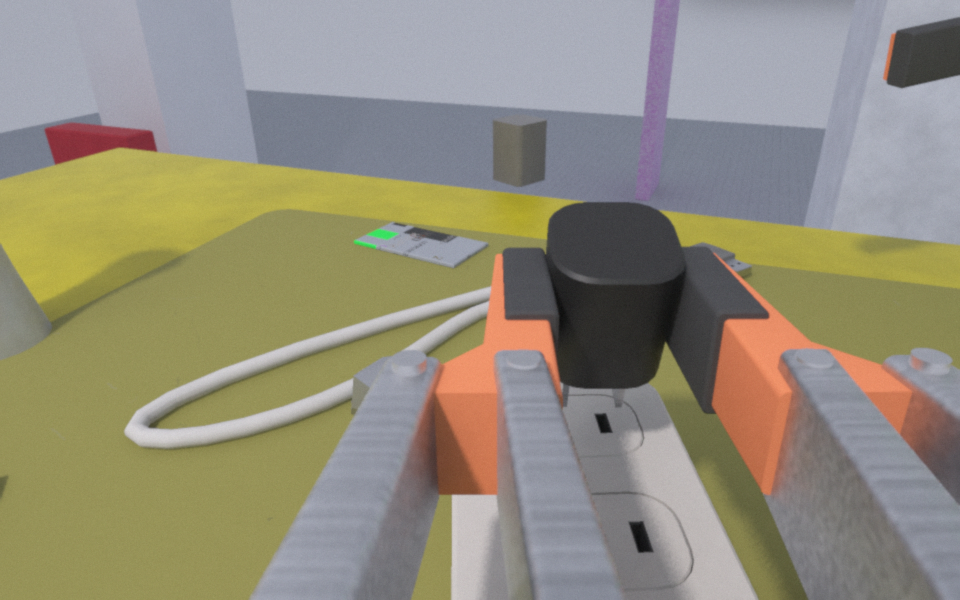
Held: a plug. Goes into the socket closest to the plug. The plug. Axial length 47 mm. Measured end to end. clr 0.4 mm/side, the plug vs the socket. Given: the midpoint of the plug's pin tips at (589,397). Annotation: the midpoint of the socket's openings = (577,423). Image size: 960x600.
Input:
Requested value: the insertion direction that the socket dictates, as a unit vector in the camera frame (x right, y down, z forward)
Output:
[0.01, 0.89, 0.45]
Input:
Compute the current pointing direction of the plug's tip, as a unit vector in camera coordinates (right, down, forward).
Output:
[0.00, 0.75, 0.66]
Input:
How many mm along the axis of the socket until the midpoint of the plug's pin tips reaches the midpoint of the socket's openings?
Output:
10 mm
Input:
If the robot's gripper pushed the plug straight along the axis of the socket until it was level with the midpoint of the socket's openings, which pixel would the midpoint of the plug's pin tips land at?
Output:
(586,430)
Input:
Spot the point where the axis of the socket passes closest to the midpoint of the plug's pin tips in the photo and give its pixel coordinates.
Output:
(580,391)
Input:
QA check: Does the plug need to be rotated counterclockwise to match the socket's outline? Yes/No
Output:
Yes
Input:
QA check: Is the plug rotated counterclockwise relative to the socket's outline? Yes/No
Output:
No
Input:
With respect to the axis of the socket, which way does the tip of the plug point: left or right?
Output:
Left
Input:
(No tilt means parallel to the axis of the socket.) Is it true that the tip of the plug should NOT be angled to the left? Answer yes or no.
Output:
yes
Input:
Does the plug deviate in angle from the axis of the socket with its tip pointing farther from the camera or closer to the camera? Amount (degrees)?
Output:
Farther, 15°
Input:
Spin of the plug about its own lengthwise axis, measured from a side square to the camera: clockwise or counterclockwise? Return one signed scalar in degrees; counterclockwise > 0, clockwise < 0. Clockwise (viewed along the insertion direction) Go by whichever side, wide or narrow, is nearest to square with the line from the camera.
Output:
13
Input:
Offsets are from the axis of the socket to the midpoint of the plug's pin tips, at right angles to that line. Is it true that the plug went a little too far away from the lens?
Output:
No
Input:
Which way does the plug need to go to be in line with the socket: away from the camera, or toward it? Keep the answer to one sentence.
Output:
It needs to go away from the camera.
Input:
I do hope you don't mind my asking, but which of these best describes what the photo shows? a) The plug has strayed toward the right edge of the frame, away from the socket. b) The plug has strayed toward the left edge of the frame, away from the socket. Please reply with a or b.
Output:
a
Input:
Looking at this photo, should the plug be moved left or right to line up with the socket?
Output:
It should be moved left.
